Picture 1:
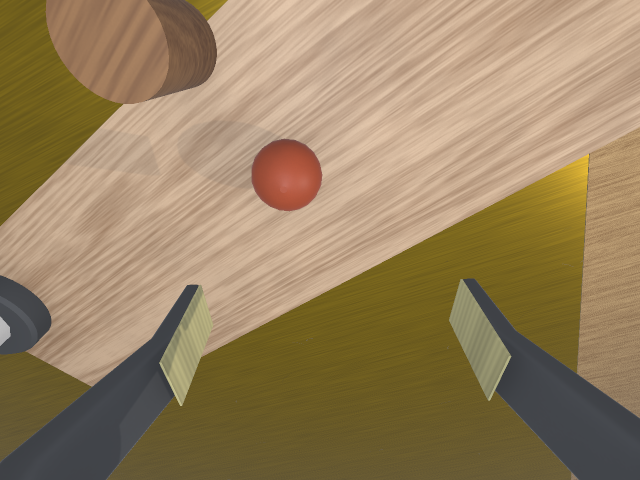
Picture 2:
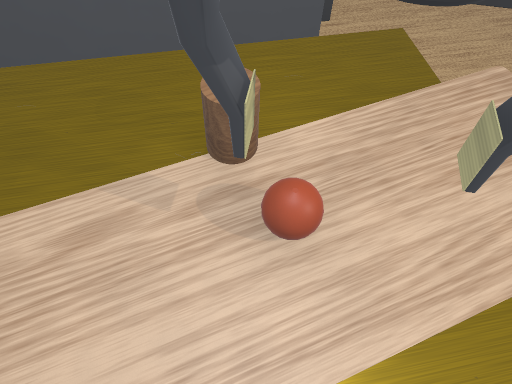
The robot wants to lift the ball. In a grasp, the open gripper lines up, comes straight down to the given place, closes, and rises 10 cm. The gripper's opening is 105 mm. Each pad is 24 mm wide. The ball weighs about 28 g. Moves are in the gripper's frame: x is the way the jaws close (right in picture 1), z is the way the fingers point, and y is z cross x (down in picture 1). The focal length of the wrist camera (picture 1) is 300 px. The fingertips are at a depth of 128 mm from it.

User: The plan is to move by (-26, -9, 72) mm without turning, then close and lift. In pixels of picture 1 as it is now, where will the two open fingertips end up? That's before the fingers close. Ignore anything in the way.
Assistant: (198, 213) and (369, 208)

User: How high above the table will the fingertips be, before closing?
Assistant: 41 mm

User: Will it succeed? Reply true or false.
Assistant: false

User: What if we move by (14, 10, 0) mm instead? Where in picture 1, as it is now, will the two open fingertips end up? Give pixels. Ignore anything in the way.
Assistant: (244, 321) and (481, 317)

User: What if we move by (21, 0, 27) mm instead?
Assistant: (266, 266) and (475, 261)

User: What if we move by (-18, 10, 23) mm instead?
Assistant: (191, 287) and (397, 282)

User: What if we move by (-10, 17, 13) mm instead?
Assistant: (203, 312) and (416, 308)

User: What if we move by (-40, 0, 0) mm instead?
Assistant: (116, 307) and (361, 302)

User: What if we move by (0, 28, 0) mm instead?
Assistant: (220, 348) and (441, 344)

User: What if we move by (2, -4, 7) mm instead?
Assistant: (216, 287) and (455, 282)
